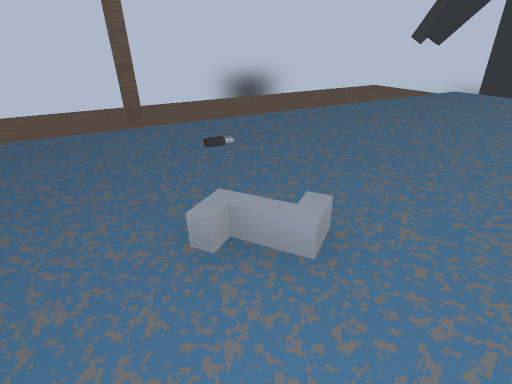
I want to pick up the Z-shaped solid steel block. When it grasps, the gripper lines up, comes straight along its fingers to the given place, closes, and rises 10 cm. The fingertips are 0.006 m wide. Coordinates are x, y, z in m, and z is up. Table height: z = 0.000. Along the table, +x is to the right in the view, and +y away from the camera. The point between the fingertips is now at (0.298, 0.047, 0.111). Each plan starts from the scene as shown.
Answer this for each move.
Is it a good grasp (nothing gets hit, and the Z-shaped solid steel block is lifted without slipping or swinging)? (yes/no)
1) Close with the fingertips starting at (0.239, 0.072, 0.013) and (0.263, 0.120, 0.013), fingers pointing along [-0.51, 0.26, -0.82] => no
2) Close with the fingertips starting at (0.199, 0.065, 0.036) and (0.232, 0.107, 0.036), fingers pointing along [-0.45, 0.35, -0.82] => no
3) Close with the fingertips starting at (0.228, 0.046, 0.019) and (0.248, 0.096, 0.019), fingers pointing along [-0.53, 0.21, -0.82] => yes
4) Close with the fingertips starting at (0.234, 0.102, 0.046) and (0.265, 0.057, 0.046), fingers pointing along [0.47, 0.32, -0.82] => no
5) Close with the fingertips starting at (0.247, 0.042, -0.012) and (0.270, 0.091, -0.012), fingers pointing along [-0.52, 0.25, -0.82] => no
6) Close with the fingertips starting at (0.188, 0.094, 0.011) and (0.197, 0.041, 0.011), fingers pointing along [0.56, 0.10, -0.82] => no
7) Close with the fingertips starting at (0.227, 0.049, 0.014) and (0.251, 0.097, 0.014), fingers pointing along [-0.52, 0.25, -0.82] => yes
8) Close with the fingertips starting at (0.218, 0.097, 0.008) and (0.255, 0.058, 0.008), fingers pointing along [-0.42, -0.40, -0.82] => no
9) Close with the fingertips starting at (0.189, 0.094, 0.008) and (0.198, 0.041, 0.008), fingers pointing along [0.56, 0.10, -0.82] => no
